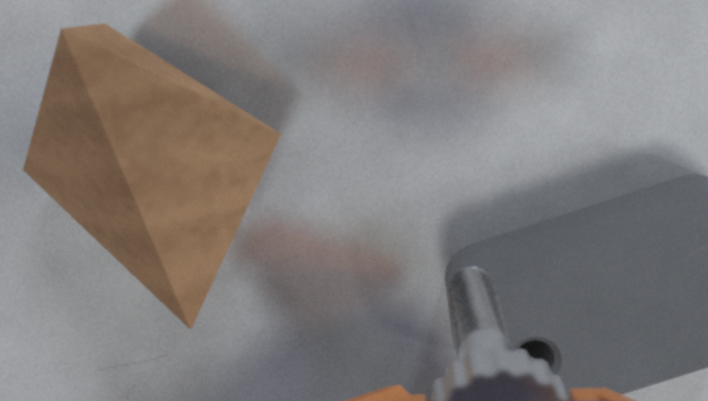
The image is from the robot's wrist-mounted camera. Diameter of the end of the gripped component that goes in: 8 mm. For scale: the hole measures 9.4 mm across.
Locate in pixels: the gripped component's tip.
(471, 287)
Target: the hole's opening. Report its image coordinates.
(535, 361)
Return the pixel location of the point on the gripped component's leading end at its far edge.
(476, 306)
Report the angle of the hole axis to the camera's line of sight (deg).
28°
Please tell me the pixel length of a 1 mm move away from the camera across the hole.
4.0
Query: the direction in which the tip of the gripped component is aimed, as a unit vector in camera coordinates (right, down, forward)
[-0.04, -0.20, 0.98]
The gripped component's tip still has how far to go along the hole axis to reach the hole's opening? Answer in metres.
0.0448 m
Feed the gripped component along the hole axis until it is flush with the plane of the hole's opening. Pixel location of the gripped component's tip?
(456, 208)
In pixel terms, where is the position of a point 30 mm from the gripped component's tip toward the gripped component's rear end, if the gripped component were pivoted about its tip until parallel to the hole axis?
(486, 366)
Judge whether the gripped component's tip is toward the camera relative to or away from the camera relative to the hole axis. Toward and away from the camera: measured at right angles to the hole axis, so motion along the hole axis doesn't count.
Toward
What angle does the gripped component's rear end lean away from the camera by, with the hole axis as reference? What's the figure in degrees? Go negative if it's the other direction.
0
